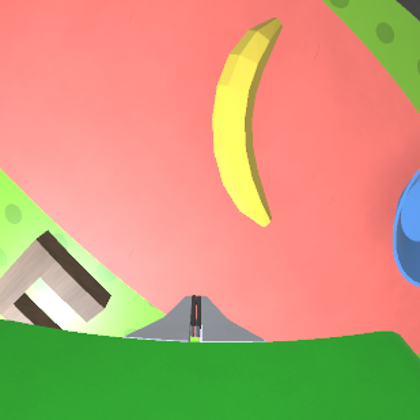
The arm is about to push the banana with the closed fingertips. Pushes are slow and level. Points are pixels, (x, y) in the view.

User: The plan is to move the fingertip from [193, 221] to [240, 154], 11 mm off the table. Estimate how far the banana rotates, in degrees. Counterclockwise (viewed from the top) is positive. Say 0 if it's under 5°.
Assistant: 15

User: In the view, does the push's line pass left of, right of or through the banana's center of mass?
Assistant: Right of it

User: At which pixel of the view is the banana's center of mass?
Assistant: [243, 120]

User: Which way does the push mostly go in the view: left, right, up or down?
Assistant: up
